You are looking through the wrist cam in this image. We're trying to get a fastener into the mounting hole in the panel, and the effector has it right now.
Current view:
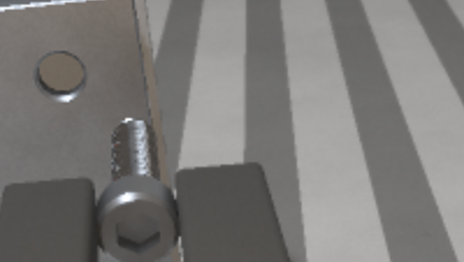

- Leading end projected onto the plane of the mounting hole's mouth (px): (134, 118)
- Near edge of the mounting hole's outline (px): (62, 54)
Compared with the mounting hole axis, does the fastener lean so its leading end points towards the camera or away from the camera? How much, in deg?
1° towards
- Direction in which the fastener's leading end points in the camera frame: [-0.12, -0.41, 0.90]
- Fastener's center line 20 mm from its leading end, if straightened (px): (132, 181)
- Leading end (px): (134, 137)
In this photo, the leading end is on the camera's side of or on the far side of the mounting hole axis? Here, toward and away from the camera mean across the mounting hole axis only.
Far side
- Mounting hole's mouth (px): (60, 76)
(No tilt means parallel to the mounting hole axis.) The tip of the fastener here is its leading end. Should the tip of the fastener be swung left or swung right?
It should be swung right.
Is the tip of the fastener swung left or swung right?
It's swung left.
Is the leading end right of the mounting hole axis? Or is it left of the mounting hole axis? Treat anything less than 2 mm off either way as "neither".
Right
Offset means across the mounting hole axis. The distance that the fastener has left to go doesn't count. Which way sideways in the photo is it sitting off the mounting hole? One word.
right
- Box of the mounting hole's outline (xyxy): [37, 54, 83, 97]
